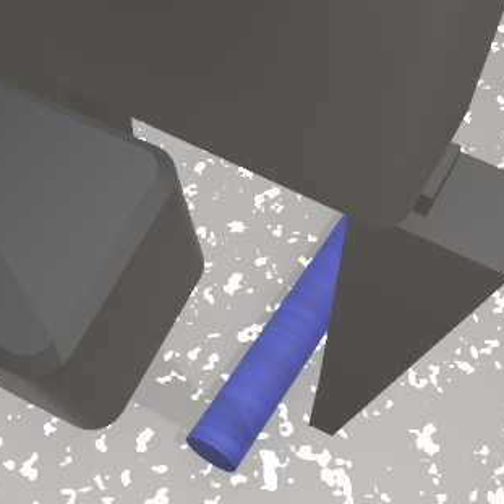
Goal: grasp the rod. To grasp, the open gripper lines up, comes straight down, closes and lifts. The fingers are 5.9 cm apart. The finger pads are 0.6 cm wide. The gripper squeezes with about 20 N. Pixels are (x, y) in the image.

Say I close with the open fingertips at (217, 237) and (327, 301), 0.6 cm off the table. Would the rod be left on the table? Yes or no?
Yes
